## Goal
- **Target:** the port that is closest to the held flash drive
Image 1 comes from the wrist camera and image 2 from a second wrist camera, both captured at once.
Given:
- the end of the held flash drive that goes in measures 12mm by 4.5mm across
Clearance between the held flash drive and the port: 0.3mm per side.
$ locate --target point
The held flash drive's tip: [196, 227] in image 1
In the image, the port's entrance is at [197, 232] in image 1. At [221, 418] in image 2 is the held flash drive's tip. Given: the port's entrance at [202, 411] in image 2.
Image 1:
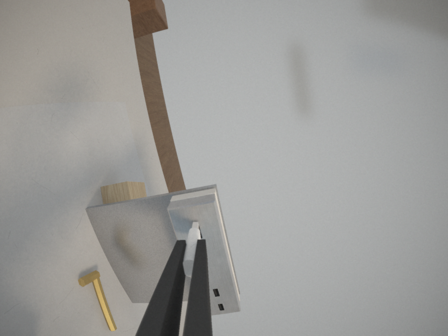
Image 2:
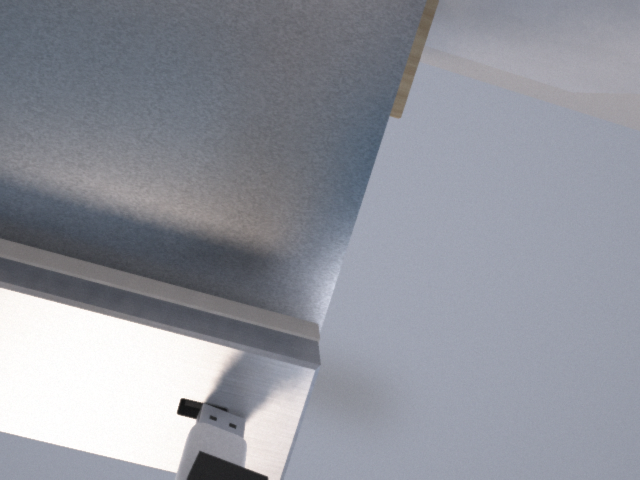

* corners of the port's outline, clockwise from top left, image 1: [193, 226], [199, 225], [202, 238], [196, 239]
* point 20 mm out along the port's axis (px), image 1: [196, 245]
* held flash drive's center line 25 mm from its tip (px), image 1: [193, 244]
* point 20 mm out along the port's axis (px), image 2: [191, 454]
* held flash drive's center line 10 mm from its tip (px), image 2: [217, 438]
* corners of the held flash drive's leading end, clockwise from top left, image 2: [203, 402], [246, 419], [239, 433], [196, 417]
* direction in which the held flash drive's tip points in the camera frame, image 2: [-0.05, -0.23, 0.97]
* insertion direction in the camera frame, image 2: [-0.05, -0.23, 0.97]
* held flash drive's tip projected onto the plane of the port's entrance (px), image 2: [222, 416]
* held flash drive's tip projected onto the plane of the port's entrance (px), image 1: [196, 227]
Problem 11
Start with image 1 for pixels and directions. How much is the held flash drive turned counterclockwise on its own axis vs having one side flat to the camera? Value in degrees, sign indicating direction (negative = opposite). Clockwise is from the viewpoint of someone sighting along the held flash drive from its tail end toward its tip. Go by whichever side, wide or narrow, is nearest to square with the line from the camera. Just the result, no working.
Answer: 13.1
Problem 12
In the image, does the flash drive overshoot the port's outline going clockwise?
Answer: Yes.
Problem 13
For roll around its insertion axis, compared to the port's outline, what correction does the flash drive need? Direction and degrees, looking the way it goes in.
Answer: Counterclockwise 7.9°
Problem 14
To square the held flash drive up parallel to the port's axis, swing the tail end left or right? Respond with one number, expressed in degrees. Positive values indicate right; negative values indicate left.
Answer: 0.1
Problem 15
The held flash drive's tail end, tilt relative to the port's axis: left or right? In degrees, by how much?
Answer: left, 0.1 degrees
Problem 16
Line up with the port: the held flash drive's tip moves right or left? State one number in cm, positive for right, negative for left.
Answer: 0.20
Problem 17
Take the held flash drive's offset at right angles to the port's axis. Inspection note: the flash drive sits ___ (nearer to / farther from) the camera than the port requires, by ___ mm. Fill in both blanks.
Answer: Nearer to, 5.0 mm
